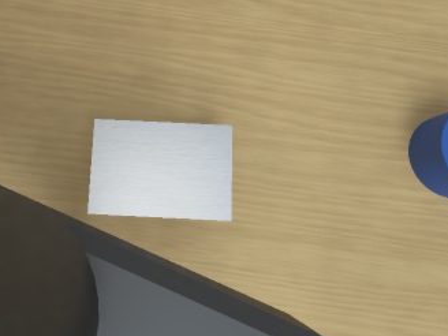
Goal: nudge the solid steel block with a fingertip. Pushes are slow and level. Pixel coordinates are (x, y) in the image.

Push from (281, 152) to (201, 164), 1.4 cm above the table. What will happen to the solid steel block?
It slides along with almost no turn.
